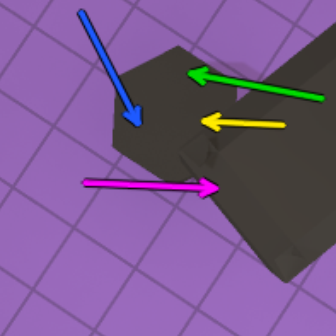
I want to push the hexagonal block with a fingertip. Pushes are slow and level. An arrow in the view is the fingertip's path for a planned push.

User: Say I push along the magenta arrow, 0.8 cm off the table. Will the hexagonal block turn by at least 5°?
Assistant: Yes
